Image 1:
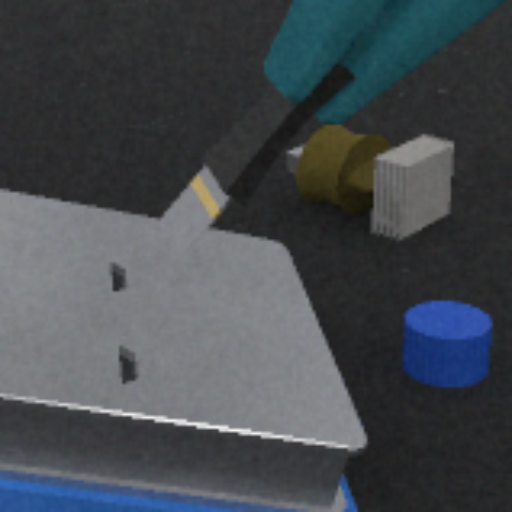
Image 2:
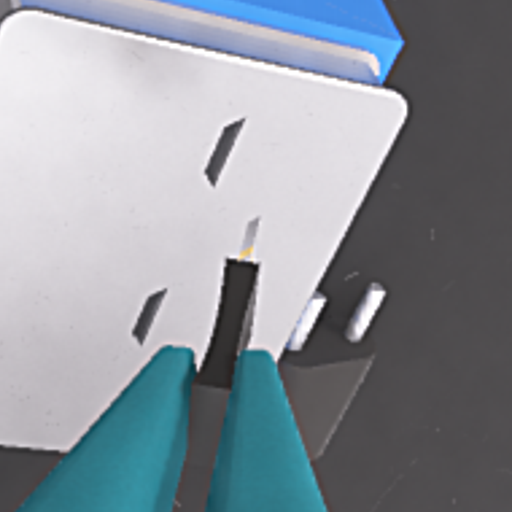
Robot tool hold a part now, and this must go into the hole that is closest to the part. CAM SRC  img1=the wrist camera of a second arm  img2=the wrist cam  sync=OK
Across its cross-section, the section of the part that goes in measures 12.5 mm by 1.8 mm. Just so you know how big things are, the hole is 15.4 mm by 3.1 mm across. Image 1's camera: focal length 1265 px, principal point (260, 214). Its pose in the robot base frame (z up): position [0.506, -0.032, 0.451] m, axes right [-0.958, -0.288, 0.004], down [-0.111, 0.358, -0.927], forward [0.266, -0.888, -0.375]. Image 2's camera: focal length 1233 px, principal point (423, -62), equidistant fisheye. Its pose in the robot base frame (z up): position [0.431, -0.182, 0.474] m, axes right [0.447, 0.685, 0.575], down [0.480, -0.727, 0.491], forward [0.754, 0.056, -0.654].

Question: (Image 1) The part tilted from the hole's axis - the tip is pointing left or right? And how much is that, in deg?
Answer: Left, 25°
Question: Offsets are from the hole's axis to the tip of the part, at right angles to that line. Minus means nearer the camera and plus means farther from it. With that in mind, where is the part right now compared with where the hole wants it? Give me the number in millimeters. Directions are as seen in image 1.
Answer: +0.8 mm
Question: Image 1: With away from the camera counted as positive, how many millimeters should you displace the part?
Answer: -0.8 mm
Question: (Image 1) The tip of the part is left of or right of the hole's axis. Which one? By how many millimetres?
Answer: Right, 2.1 mm
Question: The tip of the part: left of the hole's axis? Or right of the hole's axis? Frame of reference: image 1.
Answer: Right
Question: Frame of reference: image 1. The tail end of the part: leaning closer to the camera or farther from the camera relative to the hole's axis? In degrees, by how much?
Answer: Farther, 4°
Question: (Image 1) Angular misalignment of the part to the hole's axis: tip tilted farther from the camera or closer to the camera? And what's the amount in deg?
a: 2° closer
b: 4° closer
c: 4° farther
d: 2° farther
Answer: b
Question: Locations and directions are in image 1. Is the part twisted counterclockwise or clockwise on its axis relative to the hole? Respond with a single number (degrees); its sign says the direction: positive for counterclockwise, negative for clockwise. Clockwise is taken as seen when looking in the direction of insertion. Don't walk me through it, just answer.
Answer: 16
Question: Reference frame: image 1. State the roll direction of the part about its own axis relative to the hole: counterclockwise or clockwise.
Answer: Counterclockwise
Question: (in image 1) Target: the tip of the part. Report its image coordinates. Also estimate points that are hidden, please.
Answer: (171, 241)
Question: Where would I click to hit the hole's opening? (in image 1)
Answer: (128, 364)
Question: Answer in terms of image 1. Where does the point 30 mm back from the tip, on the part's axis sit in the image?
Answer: (280, 113)
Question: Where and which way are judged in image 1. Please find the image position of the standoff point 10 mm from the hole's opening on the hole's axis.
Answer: (140, 316)
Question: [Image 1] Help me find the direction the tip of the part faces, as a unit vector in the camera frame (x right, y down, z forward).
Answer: [-0.64, 0.74, 0.21]
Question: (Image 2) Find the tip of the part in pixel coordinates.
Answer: (250, 247)
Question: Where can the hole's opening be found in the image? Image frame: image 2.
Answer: (221, 151)
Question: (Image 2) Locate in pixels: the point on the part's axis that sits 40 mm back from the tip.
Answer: (212, 411)
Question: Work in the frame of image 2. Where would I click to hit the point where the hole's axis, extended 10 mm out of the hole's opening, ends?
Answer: (237, 187)
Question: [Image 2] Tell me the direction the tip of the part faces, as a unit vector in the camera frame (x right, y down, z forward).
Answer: [0.00, -0.29, 0.96]
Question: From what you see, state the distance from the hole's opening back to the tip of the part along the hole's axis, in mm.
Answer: 25.3 mm
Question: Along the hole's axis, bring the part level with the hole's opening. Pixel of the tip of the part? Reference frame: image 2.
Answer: (209, 151)
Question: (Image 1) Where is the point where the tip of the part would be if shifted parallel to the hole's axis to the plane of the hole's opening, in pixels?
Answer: (140, 365)
